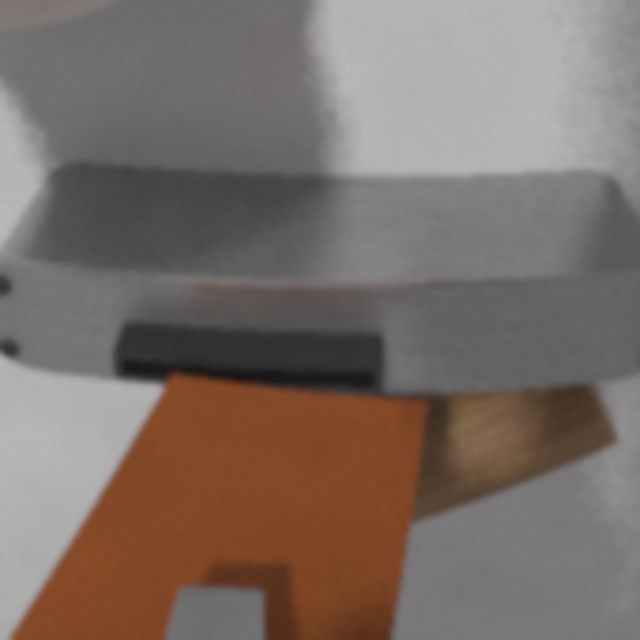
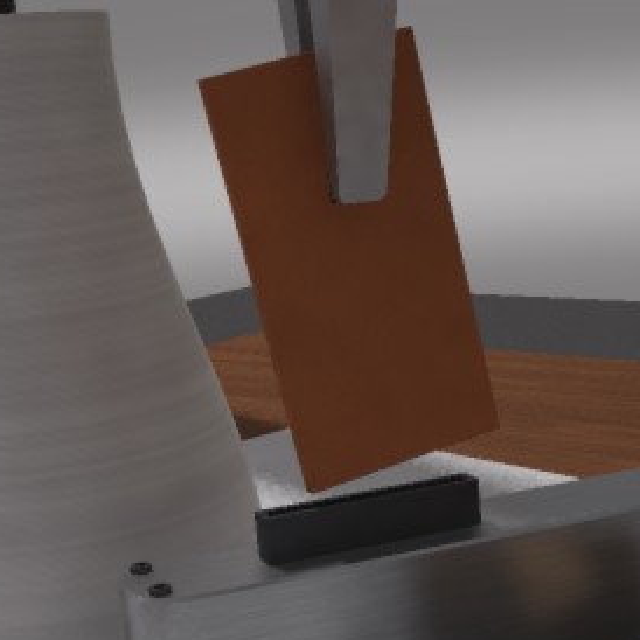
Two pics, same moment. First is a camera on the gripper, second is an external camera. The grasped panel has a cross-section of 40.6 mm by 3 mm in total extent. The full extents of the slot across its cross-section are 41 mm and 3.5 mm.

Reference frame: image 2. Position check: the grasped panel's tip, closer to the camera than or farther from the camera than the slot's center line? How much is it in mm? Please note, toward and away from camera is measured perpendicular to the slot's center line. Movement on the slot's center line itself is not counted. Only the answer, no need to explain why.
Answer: 3.3 mm farther
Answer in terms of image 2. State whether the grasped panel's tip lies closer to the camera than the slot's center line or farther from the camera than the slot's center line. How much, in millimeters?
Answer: 3.3 mm farther
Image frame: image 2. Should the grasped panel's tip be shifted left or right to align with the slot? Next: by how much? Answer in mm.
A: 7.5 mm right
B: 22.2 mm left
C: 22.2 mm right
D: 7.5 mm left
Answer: D
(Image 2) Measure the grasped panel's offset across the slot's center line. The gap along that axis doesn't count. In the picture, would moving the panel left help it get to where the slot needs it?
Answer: Yes
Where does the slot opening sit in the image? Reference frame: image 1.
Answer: (247, 376)
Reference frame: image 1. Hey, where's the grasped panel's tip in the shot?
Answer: (296, 397)
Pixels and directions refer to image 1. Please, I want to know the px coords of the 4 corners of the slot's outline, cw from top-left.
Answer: (121, 358), (374, 371), (374, 386), (123, 374)
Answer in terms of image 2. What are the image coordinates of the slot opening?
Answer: (368, 495)
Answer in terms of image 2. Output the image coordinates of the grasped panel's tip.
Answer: (405, 459)
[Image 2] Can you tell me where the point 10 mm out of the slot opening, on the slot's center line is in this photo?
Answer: (364, 444)
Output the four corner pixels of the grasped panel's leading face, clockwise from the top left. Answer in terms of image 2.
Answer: (306, 492), (493, 426), (500, 428), (312, 494)
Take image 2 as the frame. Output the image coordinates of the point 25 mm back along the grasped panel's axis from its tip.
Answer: (374, 334)
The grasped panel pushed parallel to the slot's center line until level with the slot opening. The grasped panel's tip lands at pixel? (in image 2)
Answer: (407, 487)
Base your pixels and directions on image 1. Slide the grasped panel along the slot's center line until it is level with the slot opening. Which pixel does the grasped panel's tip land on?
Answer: (298, 376)
